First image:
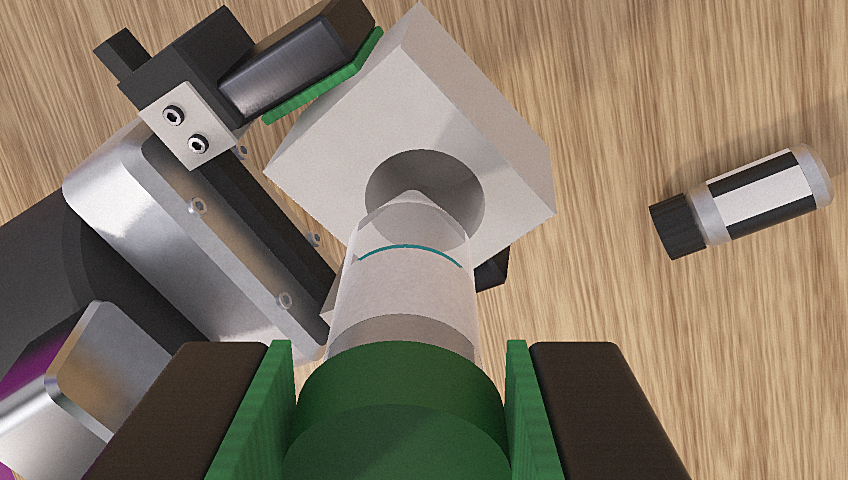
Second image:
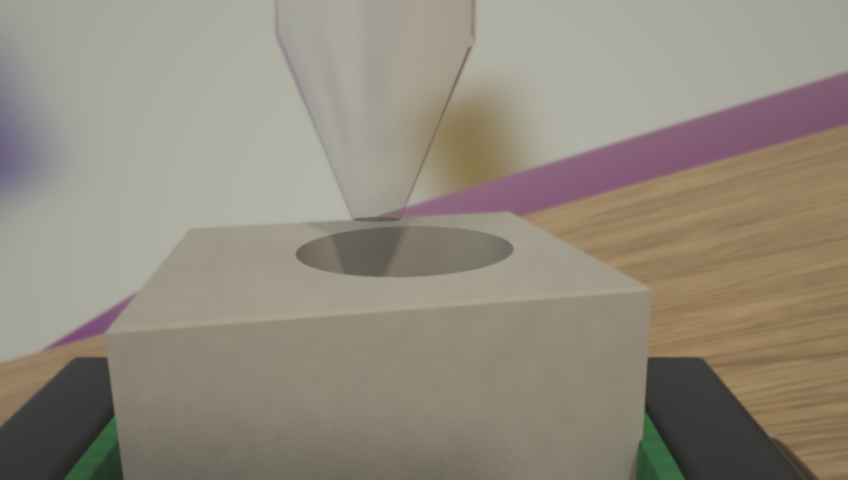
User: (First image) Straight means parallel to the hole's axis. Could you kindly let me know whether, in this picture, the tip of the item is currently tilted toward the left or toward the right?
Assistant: The tip is tilted toward the left.
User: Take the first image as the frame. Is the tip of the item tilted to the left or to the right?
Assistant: The tip is tilted to the left.
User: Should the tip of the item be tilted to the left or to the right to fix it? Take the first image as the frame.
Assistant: The tip should be tilted to the right.
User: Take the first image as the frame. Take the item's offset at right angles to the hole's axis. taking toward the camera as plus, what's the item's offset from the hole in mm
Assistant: +2 mm
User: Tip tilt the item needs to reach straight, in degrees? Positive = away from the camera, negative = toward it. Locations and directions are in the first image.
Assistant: -2°
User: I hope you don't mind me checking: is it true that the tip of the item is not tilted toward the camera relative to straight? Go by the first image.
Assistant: Yes
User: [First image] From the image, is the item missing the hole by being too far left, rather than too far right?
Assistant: Yes
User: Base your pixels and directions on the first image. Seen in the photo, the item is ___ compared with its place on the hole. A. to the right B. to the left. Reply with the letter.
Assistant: B
